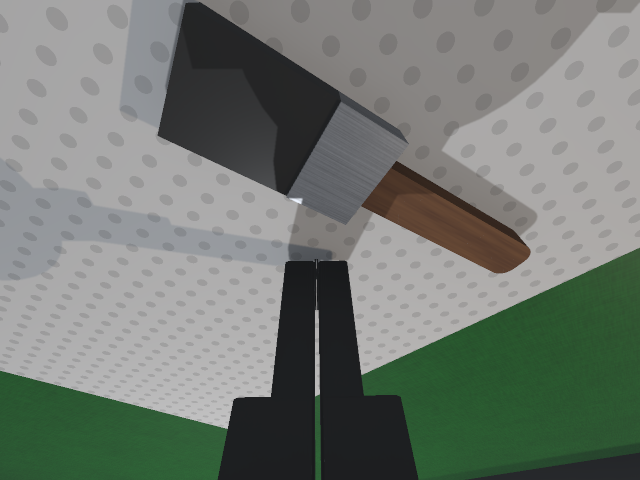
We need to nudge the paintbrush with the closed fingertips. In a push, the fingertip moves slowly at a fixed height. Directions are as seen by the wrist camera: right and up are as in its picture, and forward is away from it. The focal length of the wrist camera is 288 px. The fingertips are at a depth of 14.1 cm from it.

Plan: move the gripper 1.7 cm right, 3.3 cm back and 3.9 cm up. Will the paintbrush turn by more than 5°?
No.
